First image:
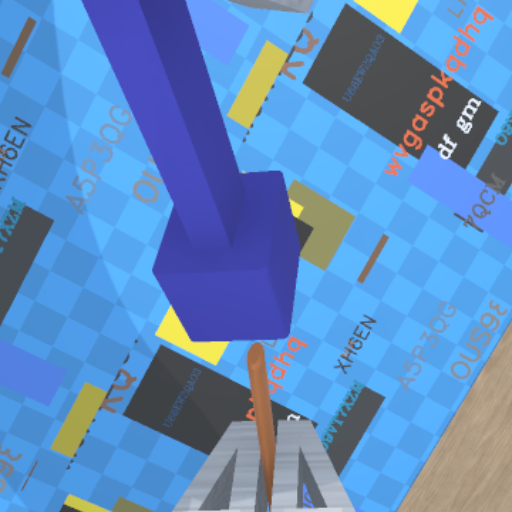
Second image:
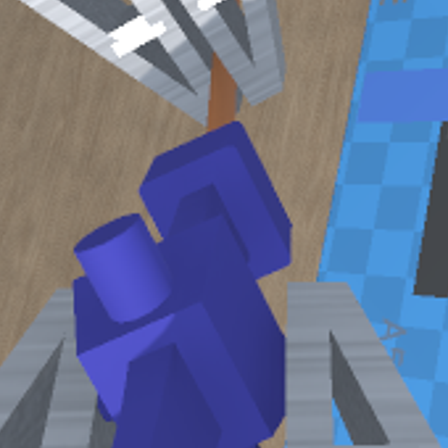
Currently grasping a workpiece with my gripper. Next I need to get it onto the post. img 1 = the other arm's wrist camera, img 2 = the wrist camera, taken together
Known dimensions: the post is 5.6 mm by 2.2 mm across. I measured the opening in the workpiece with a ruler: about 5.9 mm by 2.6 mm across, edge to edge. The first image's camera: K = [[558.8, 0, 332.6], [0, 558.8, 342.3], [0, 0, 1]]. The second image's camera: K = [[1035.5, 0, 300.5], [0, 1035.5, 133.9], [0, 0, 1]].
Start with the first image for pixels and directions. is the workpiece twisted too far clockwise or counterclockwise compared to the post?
clockwise
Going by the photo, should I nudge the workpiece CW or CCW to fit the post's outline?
Nudge it 5° CCW.
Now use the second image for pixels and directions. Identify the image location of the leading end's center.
(223, 193)
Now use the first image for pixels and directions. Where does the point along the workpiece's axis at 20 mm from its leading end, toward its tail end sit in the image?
(194, 149)
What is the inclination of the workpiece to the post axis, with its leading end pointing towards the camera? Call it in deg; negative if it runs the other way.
-14
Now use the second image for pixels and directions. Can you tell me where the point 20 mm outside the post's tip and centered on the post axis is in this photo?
(214, 244)
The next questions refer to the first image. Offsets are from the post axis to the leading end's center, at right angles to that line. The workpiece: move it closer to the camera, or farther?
Closer
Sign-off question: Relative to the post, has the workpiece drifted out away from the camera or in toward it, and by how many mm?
Out away from the camera, 1.1 mm
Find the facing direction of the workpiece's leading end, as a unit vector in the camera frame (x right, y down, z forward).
[0.13, 0.59, 0.80]
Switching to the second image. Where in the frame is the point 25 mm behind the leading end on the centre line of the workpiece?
(204, 273)
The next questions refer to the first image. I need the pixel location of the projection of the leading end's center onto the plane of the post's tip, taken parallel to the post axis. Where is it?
(255, 347)
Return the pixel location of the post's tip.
(255, 352)
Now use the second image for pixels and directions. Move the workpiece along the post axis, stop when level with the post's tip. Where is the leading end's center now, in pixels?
(224, 155)
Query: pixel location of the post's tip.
(219, 148)
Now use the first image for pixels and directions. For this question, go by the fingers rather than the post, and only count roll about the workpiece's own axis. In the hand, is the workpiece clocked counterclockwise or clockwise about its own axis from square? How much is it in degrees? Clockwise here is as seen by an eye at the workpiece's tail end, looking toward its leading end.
23° counterclockwise
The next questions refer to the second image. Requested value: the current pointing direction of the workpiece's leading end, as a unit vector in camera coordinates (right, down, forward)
[0.00, -0.25, 0.97]
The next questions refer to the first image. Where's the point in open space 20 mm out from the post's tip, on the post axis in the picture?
(235, 207)
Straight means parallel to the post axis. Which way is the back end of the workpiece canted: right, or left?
It's canted left.
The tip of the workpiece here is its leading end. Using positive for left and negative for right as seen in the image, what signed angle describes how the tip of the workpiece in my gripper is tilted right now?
-9°
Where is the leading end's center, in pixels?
(248, 291)
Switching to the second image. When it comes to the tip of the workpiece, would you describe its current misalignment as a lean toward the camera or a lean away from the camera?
Away
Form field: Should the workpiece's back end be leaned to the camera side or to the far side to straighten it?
The back end should be leaned 16° to the far side.
